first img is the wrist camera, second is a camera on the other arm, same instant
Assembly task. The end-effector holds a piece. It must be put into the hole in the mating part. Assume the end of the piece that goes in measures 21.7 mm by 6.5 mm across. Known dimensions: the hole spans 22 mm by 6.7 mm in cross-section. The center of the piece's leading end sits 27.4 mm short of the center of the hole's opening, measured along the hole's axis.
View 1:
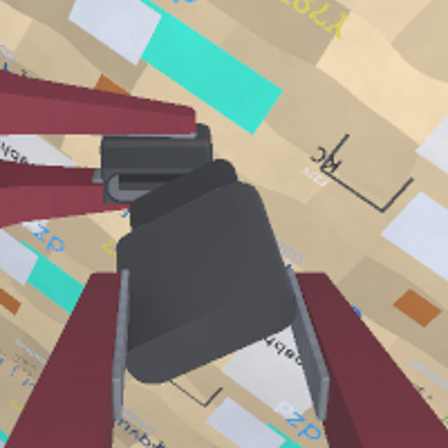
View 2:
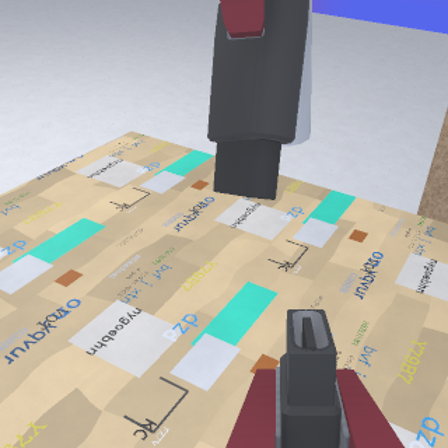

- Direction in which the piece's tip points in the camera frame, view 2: [-0.11, 0.97, 0.22]
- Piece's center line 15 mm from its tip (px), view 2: [249, 119]
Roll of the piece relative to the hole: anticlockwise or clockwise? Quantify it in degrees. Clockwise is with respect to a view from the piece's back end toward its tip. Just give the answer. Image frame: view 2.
Anticlockwise, 28.9°
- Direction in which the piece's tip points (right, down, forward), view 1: [-0.08, -0.53, 0.84]
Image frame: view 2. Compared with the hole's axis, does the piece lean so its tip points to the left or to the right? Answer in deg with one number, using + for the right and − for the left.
-5.9
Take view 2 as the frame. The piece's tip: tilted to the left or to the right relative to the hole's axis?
Left
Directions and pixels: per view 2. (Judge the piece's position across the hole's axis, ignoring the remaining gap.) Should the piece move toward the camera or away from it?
toward
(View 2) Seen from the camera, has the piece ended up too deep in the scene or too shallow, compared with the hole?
Too deep
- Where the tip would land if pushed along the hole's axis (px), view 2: [244, 318]
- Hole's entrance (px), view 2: [309, 327]
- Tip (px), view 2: [242, 195]
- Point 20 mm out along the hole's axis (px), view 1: [154, 234]
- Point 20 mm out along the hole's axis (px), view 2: [311, 235]
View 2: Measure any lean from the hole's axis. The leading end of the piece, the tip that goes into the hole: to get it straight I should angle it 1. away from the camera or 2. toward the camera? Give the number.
1
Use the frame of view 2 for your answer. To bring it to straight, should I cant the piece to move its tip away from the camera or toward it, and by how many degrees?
Tip away from the camera, 5.1°
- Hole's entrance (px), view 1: [155, 187]
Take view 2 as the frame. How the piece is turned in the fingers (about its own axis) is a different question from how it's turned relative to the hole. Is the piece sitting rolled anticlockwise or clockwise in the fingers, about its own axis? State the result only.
Anticlockwise
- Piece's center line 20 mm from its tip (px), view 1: [194, 260]
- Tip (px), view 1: [181, 190]
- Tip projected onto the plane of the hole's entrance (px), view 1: [179, 131]
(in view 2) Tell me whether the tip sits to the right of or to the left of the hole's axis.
Left
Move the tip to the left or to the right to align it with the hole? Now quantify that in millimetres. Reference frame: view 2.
Right, 14.3 mm
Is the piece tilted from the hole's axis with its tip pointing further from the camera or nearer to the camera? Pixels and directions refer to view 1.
Nearer
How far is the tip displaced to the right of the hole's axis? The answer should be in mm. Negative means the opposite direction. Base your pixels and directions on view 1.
5.3
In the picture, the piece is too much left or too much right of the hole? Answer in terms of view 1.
Too much right
